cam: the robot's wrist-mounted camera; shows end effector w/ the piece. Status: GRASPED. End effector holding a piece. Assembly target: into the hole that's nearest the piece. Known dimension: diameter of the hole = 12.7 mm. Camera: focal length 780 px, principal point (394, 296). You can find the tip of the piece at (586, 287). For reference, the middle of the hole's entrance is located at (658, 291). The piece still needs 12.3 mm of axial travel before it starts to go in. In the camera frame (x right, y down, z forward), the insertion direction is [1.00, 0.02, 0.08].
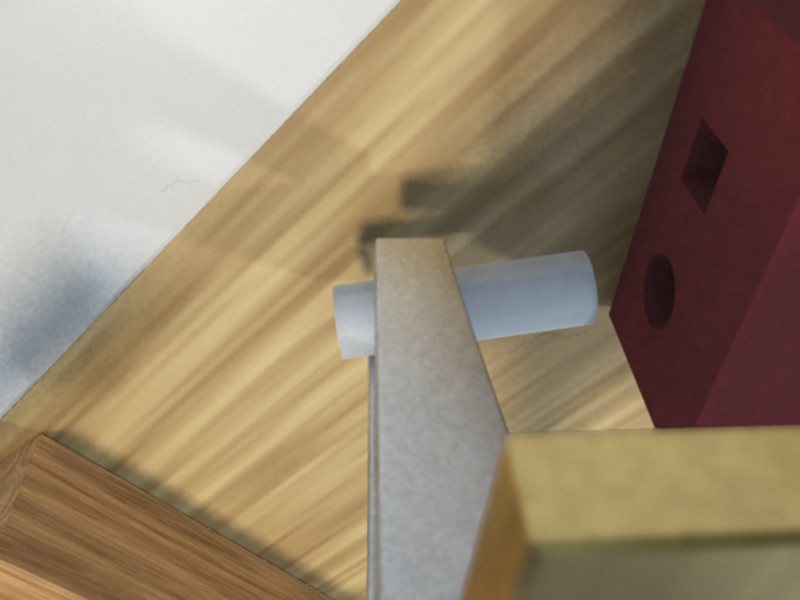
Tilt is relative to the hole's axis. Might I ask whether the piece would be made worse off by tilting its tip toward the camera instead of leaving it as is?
Yes
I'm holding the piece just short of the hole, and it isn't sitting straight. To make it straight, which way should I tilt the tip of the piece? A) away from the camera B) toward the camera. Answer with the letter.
A
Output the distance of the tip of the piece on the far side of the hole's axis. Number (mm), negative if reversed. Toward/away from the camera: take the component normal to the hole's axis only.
-0.3
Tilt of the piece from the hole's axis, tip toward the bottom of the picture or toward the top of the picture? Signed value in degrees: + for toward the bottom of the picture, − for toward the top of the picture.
-9.2
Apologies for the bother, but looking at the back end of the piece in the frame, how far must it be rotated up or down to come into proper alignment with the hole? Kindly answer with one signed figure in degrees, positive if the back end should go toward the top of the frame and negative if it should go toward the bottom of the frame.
+9.2°
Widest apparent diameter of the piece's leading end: 74 px
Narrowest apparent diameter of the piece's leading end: 18 px
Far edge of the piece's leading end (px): (577, 286)
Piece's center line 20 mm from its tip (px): (465, 304)
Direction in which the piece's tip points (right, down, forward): [0.99, -0.14, 0.00]
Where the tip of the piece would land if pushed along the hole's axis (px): (659, 288)
